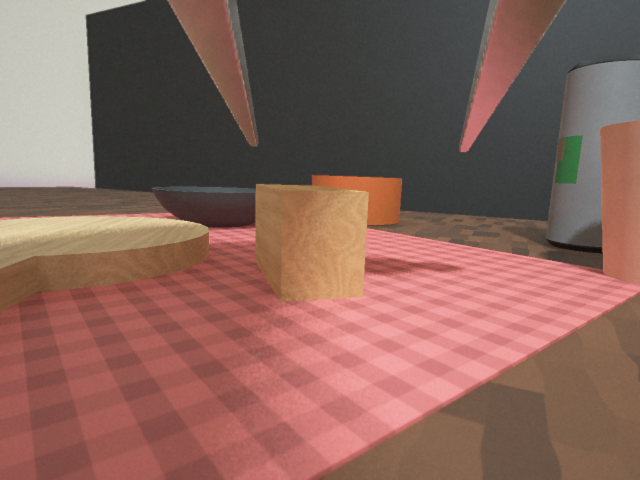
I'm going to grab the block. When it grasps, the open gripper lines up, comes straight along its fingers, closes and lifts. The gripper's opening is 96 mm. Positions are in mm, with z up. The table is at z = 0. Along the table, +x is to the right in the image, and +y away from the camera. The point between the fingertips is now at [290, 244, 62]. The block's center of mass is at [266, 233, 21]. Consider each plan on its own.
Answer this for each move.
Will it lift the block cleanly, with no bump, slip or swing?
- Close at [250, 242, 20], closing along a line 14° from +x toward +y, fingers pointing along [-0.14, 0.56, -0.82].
Yes
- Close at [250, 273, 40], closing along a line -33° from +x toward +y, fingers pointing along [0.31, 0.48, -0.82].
No
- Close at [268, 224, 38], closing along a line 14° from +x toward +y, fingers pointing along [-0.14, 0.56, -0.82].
Yes
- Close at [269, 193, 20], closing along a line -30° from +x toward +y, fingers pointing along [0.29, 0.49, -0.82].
No
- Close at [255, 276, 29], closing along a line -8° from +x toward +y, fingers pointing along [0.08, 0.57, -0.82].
No
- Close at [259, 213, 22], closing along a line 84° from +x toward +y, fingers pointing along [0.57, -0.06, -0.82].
No
